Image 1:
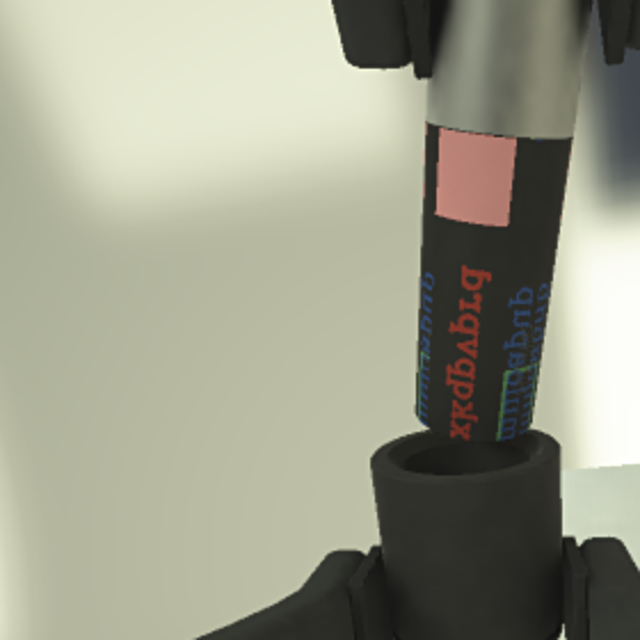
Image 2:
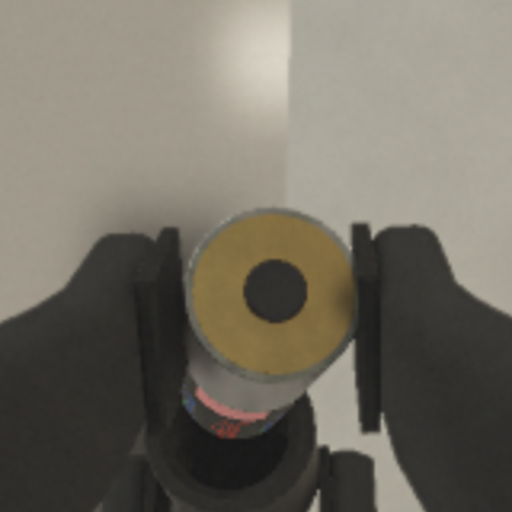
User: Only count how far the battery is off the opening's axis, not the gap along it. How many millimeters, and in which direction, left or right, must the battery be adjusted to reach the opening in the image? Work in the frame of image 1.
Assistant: 1.7 mm, left

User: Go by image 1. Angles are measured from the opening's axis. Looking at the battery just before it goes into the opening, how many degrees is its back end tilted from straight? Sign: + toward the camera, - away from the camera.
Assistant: +11°

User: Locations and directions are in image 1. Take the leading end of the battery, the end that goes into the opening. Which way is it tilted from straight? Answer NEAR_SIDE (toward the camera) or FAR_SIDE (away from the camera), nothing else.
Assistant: FAR_SIDE

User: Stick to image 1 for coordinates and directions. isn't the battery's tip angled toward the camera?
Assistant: no

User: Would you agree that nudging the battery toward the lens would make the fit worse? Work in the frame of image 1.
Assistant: No

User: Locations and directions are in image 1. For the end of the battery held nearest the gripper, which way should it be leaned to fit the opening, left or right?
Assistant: left

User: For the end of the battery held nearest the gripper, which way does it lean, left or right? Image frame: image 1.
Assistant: right

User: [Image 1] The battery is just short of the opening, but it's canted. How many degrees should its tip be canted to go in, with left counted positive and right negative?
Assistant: -8°
